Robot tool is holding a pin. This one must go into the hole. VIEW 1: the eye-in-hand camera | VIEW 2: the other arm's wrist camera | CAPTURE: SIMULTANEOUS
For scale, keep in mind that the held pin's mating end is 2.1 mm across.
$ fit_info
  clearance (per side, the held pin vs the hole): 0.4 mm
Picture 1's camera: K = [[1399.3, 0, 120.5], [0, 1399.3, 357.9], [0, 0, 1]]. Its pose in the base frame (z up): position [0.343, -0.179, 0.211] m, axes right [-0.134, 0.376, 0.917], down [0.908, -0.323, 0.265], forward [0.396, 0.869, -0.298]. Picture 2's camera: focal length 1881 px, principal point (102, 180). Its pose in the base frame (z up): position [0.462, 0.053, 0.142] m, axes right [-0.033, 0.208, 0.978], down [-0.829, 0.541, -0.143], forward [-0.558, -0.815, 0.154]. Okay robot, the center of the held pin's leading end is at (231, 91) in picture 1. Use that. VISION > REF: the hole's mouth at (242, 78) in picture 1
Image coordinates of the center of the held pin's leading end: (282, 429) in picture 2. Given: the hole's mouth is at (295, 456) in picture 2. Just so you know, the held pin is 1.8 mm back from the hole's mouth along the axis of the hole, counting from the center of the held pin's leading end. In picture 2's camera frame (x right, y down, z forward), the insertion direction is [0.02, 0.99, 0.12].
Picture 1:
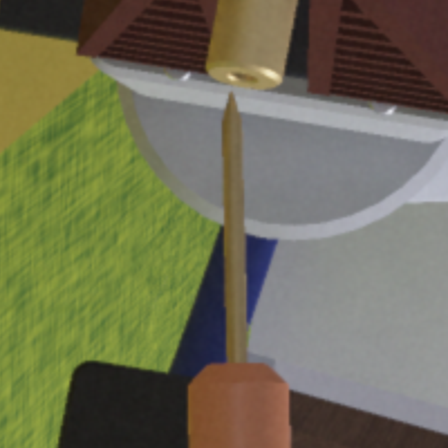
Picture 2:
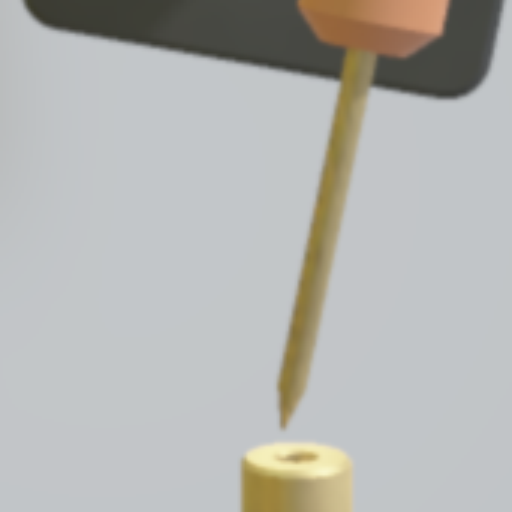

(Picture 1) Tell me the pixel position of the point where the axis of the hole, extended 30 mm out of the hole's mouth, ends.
(186, 368)
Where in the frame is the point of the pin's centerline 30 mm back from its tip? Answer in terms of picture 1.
(238, 389)
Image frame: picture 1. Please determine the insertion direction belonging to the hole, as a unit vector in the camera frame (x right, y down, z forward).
[0.19, -0.98, 0.06]
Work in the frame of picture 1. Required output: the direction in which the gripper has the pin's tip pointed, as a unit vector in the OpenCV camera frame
[-0.02, -1.00, 0.07]
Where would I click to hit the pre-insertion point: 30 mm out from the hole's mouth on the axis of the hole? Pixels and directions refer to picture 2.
(292, 32)
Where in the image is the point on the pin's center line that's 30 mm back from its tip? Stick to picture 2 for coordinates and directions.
(370, 13)
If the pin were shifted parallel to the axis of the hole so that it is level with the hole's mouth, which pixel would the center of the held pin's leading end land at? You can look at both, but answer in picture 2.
(283, 453)
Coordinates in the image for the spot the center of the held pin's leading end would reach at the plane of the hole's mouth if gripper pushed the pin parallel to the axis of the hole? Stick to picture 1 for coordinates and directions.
(234, 74)
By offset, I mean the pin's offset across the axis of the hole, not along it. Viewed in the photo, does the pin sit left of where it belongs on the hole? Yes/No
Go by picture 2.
Yes
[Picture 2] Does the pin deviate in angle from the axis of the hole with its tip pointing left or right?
left
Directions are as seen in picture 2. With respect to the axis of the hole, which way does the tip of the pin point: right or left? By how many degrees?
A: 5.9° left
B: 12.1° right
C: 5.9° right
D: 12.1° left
D
